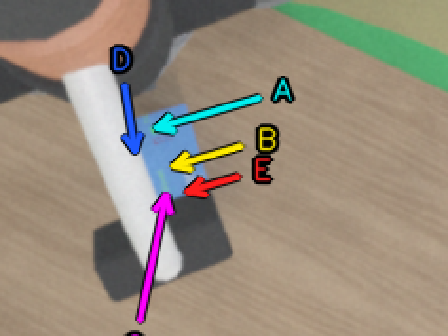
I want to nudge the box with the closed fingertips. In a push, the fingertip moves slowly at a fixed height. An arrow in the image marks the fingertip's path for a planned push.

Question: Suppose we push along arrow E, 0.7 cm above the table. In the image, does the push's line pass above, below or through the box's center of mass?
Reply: Below it

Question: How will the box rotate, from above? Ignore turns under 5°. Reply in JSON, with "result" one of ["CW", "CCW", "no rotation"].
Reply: {"result": "CW"}
